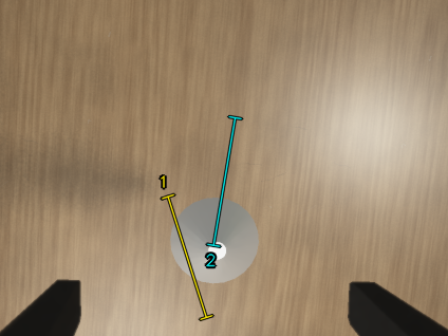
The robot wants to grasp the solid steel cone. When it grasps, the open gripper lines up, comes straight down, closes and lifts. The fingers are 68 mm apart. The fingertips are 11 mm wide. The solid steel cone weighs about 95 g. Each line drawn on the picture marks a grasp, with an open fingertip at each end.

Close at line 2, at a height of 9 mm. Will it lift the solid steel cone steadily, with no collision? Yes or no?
No
